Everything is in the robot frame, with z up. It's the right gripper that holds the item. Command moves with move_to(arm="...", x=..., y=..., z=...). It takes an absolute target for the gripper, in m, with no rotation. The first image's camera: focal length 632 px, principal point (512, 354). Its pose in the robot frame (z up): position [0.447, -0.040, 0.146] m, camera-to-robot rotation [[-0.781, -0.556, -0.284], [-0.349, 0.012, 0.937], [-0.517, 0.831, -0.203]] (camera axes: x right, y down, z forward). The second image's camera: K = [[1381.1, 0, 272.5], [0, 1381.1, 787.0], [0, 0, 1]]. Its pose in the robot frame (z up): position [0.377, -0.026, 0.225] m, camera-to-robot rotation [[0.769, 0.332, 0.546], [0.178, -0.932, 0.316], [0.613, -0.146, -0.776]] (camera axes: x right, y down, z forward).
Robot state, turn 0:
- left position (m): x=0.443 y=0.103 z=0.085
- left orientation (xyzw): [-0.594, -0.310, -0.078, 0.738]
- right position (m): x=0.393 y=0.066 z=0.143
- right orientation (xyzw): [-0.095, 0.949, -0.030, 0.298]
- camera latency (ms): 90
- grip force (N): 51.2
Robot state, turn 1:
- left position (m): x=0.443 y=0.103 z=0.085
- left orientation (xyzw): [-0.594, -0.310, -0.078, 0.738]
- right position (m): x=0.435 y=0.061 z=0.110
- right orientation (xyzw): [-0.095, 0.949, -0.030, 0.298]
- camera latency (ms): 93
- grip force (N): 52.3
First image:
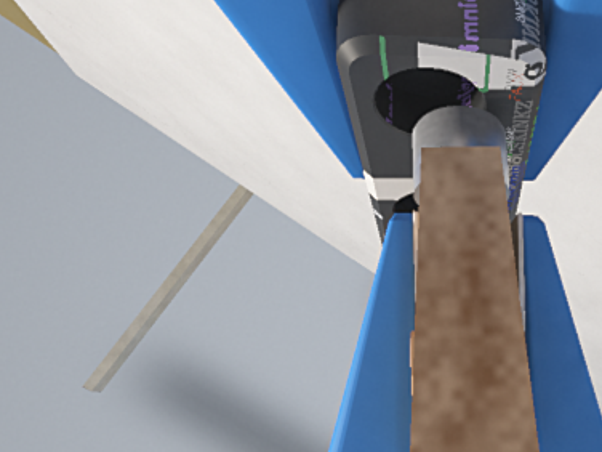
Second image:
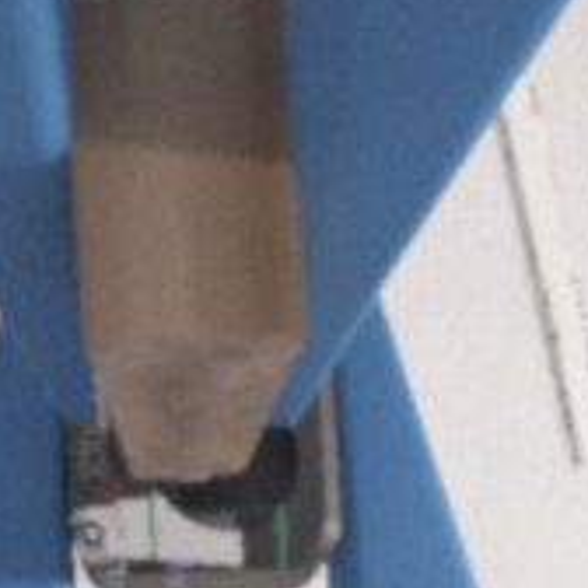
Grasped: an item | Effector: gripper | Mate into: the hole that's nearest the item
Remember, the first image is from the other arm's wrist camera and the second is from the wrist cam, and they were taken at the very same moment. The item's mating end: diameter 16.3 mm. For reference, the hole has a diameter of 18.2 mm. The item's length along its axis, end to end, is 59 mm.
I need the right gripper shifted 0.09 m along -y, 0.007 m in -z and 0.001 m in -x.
move_to(arm="right", x=0.434, y=-0.029, z=0.103)
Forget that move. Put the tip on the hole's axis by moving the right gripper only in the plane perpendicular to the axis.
move_to(arm="right", x=0.440, y=0.058, z=0.112)
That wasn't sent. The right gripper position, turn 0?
x=0.393 y=0.066 z=0.143
